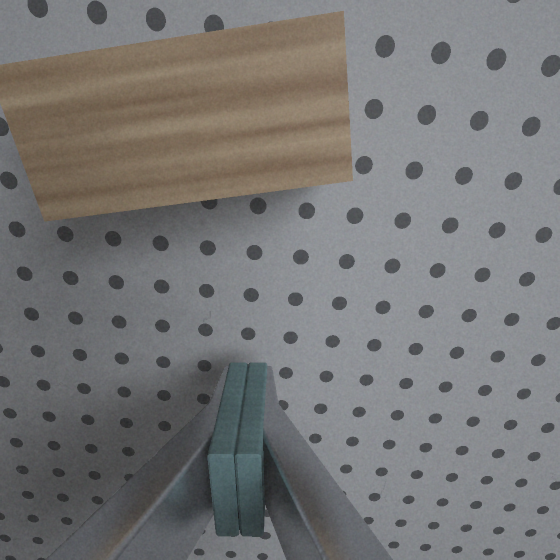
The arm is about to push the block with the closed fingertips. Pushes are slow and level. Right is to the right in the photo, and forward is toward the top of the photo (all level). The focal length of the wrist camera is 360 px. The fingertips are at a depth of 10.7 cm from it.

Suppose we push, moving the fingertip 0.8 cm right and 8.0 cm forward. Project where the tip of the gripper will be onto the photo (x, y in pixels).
(273, 96)

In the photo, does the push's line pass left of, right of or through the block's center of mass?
Right of it

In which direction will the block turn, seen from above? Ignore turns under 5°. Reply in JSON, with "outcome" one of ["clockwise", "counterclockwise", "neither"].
{"outcome": "counterclockwise"}
